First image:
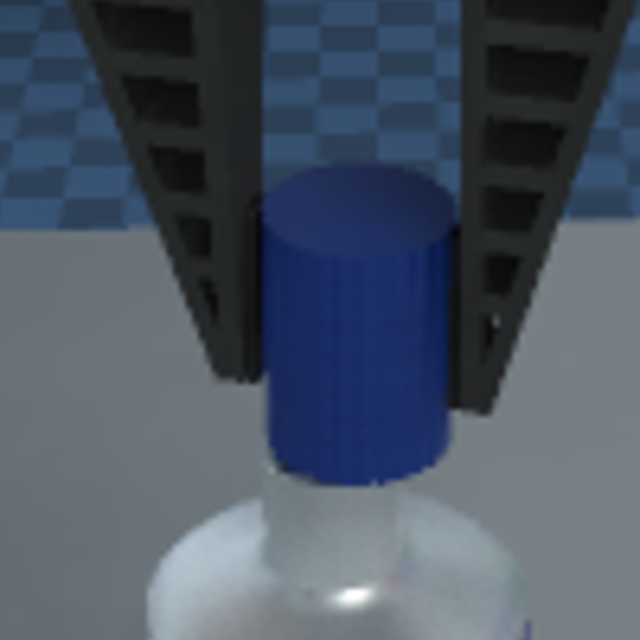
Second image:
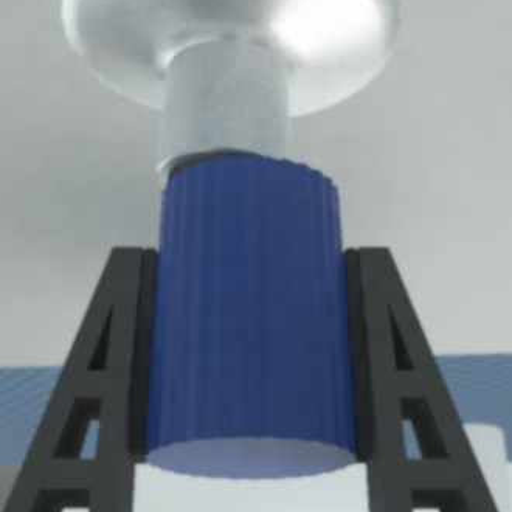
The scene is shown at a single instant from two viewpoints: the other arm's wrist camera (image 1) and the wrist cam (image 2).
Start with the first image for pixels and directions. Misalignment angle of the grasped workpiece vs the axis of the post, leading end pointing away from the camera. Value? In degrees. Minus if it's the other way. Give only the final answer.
0
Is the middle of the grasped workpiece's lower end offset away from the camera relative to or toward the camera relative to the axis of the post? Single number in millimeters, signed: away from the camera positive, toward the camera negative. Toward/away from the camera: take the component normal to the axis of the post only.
-1.2
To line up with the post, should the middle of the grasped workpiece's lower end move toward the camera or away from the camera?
Away
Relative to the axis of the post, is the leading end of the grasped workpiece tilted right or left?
Left
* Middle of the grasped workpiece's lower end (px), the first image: (358, 433)
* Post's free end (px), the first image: (329, 443)
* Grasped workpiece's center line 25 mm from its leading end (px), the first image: (359, 247)
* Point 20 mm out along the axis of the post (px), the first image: (323, 297)
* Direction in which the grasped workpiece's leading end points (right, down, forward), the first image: [-0.02, 0.77, 0.63]
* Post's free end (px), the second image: (221, 181)
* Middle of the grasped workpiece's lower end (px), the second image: (250, 198)
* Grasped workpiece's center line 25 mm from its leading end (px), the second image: (250, 412)
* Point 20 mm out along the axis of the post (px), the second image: (212, 343)
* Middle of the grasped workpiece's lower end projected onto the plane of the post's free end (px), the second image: (251, 183)
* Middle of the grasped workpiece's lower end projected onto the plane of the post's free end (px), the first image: (359, 447)
